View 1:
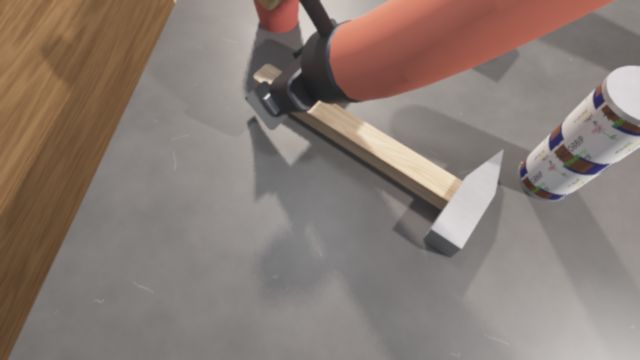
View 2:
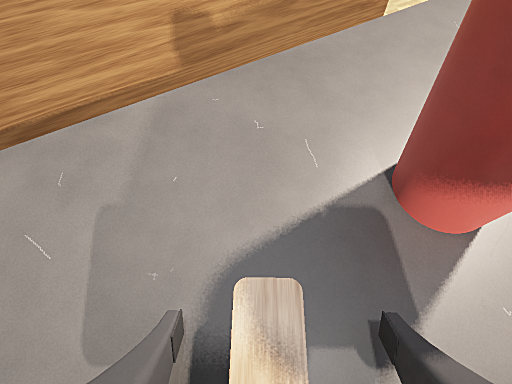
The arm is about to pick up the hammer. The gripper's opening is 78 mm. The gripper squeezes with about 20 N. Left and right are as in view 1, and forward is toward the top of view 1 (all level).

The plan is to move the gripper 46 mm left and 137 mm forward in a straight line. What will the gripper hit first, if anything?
The hammer
